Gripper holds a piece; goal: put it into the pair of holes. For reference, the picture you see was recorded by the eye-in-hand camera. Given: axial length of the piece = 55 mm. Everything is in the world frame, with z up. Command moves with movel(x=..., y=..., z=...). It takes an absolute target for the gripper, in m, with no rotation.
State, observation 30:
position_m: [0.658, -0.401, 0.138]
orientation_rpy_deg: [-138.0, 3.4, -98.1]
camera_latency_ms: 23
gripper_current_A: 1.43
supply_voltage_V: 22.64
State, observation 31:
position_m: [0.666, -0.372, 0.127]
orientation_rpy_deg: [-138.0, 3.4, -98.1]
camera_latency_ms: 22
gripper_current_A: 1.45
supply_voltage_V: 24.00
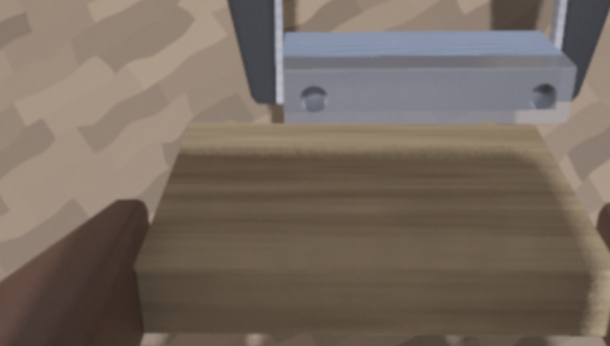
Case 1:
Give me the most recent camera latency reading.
22 ms

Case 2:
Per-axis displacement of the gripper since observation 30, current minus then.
[0.008, 0.029, -0.011]

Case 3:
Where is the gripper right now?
[0.666, -0.372, 0.127]
